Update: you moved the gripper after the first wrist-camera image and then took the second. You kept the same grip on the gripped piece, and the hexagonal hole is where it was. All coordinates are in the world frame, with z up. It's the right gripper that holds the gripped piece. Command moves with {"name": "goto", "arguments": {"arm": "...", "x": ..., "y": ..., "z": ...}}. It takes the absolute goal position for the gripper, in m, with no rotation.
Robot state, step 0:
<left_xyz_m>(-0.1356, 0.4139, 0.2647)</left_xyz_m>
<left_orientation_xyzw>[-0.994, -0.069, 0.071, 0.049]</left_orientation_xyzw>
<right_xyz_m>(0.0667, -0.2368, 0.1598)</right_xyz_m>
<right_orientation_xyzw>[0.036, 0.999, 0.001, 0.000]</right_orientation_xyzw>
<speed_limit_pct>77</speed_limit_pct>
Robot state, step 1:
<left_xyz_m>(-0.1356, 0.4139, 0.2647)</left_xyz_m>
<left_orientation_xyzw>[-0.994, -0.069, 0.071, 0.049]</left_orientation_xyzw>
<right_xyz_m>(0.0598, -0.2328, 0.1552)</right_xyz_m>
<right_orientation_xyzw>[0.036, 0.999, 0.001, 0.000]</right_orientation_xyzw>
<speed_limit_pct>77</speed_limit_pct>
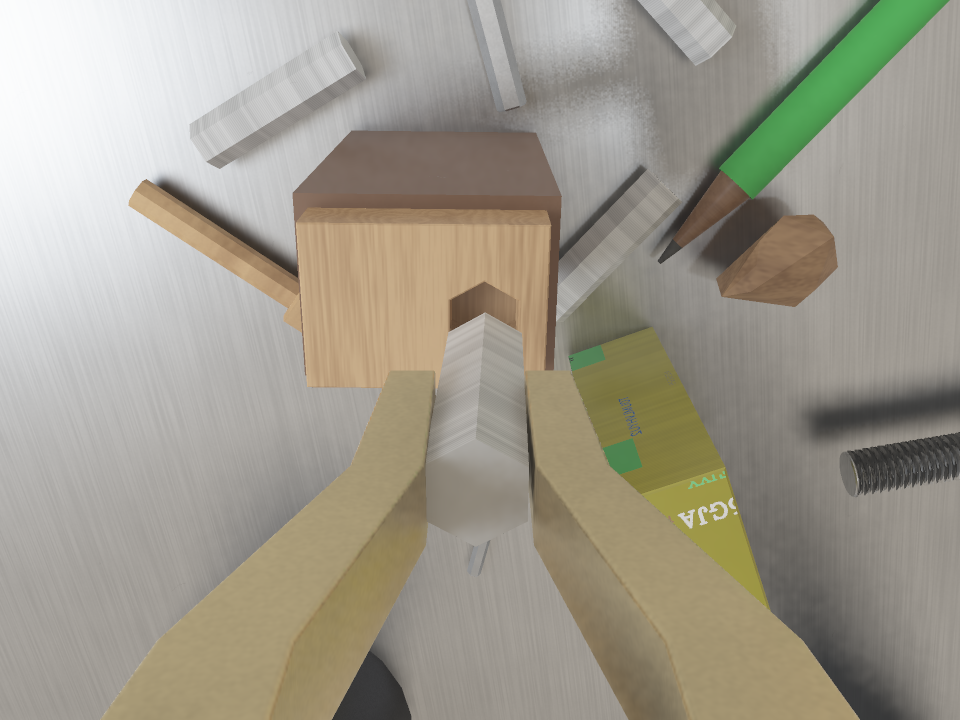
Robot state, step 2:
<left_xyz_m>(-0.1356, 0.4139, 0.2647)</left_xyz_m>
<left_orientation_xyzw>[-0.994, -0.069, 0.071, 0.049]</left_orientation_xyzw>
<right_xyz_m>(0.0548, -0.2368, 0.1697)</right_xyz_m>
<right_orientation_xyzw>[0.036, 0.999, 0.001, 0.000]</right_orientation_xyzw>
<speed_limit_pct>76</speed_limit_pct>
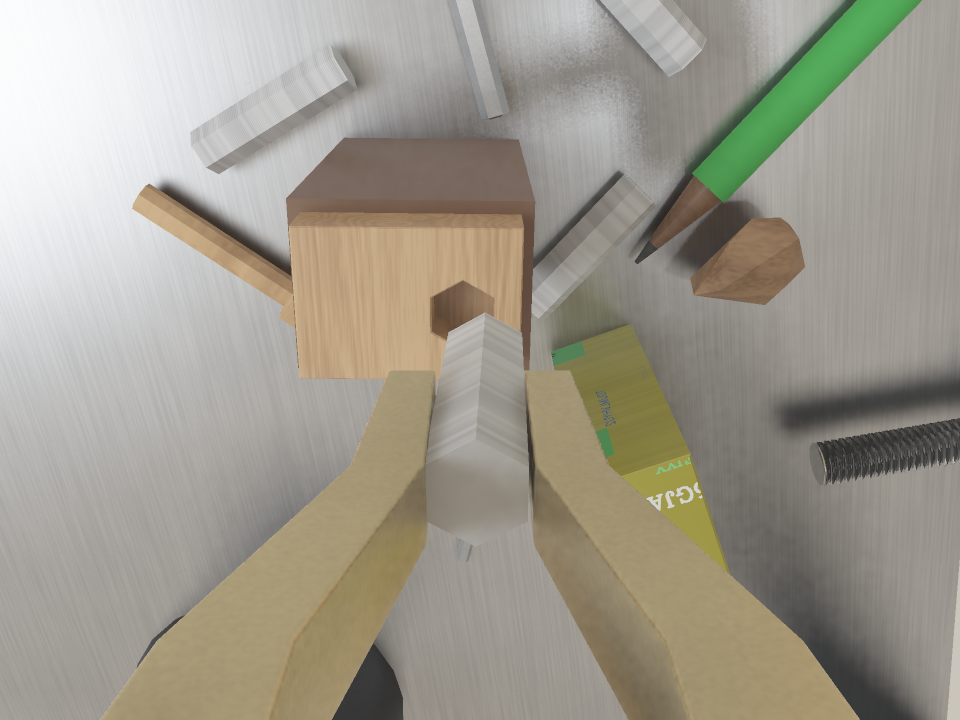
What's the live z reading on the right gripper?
0.1697 m
